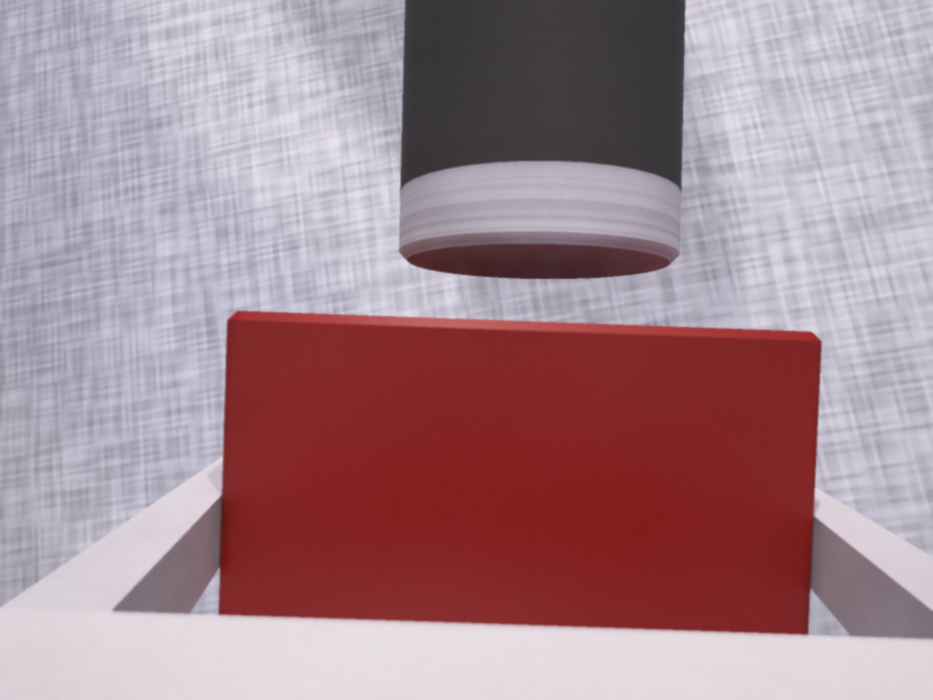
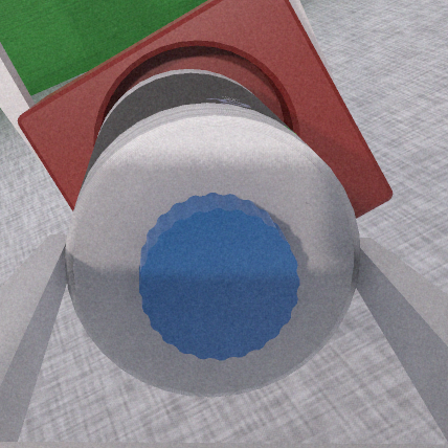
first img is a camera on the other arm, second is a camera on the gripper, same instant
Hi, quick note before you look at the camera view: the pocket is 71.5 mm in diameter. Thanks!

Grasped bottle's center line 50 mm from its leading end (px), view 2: (197, 200)
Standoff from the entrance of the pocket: 14.3 mm
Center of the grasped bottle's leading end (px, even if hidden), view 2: (188, 161)

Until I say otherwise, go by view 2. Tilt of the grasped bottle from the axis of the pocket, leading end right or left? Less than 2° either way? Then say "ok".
ok

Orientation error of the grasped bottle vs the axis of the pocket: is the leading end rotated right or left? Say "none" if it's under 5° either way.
none

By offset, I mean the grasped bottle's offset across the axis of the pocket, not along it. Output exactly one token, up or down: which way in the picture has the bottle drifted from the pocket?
down

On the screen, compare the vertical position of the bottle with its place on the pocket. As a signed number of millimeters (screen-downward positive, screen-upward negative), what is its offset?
+3.4 mm
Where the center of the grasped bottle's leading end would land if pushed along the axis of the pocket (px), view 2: (186, 154)
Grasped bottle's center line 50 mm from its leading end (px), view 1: (541, 52)

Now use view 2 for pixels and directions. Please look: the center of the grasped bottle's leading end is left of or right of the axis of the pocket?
Left
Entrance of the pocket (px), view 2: (197, 144)

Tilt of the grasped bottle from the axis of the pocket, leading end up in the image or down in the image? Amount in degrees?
Up, 1°

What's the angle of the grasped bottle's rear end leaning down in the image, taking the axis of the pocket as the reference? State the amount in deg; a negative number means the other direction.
1
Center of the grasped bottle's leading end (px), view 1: (536, 264)
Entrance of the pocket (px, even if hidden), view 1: (513, 324)
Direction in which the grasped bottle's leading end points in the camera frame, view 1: [-0.02, 1.00, -0.01]
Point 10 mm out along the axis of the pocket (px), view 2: (198, 149)
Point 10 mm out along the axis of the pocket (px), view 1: (515, 281)
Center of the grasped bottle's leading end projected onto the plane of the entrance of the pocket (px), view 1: (533, 325)

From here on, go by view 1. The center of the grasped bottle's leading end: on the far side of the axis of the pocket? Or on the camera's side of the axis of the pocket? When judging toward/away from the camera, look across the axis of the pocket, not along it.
Far side

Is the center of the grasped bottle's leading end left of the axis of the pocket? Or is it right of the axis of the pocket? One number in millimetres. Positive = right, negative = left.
4.8
